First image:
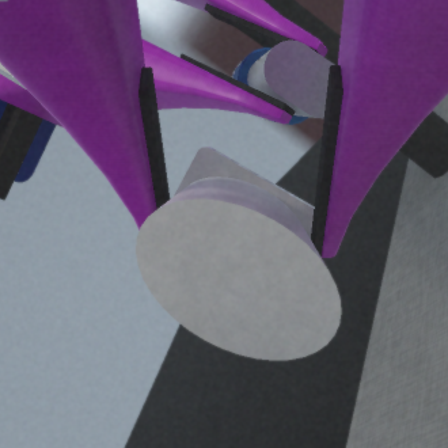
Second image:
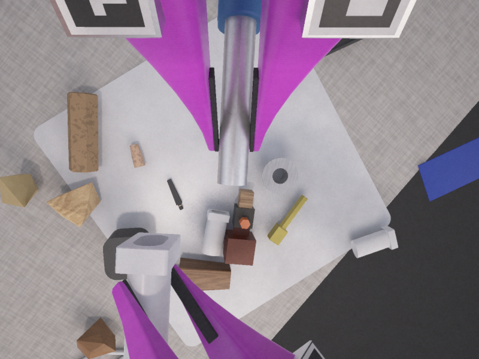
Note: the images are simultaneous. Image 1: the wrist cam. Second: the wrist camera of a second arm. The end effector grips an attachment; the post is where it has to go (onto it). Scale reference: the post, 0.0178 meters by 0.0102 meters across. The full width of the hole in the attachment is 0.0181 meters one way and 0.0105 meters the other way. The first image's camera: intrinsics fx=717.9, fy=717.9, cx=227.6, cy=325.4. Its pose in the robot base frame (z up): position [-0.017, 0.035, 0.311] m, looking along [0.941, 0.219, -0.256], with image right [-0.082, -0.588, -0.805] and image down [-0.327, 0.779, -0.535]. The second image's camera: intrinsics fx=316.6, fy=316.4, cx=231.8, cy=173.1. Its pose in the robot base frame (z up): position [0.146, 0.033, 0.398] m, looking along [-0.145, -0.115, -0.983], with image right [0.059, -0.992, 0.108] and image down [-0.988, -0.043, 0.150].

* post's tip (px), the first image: (307, 80)
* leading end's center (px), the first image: (243, 224)
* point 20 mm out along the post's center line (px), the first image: (323, 76)
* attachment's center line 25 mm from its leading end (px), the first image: (242, 246)
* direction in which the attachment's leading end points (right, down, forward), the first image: [0.03, -0.25, 0.97]
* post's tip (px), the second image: (231, 182)
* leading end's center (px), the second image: (151, 240)
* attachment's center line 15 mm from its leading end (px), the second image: (149, 281)
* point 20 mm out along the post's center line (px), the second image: (228, 238)
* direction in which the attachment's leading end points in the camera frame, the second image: [0.05, -1.00, -0.01]
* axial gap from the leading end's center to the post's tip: 22.3 mm
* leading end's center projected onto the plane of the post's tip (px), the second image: (153, 178)
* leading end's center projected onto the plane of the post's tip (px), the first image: (237, 207)
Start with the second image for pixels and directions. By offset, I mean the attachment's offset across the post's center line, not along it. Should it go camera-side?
Yes.
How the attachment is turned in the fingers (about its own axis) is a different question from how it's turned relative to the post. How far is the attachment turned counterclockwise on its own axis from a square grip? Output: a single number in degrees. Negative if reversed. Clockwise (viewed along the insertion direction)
-29.7
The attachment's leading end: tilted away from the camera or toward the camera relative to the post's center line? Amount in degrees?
4.4° away
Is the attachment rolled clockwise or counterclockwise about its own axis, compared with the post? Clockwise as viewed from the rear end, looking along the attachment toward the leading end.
counterclockwise
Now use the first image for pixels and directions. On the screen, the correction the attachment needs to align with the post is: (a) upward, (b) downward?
(a) upward
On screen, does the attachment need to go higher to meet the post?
Yes
